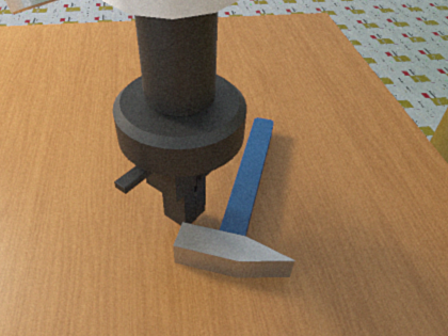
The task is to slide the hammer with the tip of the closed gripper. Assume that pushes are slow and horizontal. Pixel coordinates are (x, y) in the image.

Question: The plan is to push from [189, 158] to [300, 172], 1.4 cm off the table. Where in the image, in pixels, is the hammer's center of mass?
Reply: [226, 243]

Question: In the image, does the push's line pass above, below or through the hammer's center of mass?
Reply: Above it

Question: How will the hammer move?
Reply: It slides, and turns clockwise by about 35° (seen from above).
